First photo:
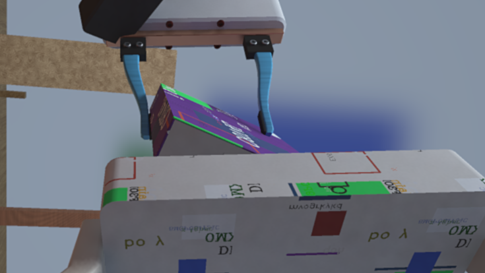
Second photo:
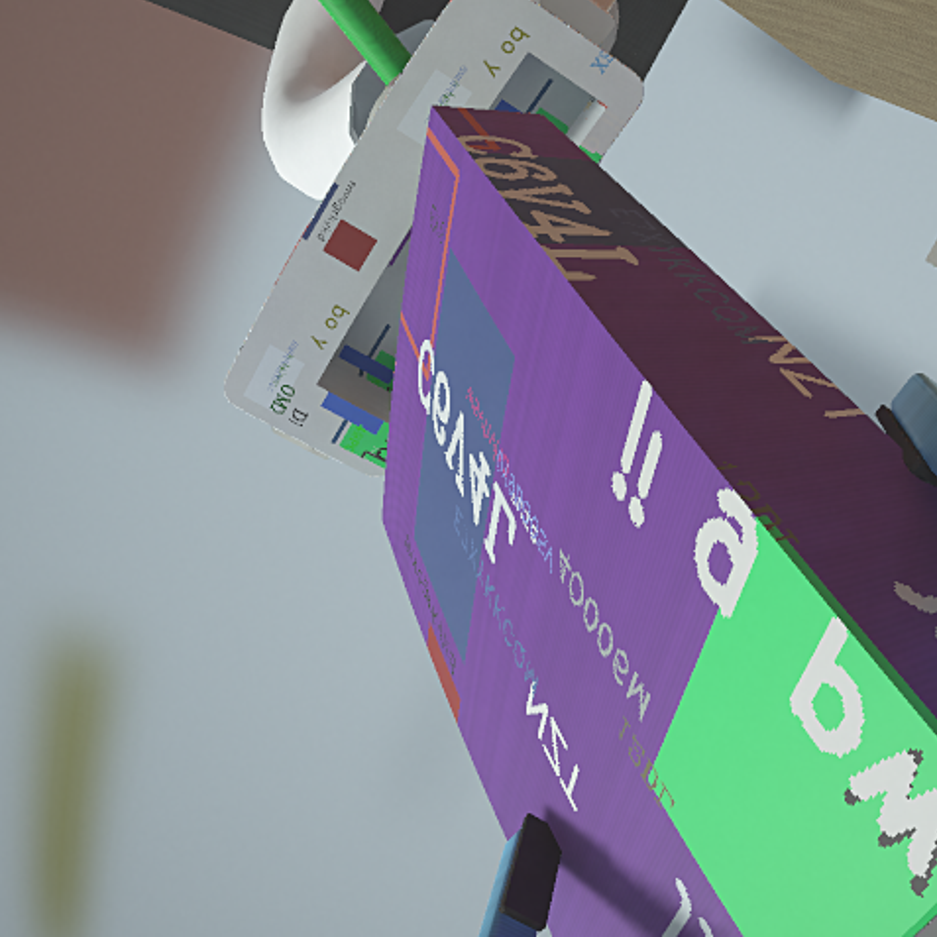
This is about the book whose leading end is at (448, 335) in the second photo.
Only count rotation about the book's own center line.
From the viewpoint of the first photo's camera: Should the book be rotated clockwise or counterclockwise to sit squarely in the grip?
Counterclockwise
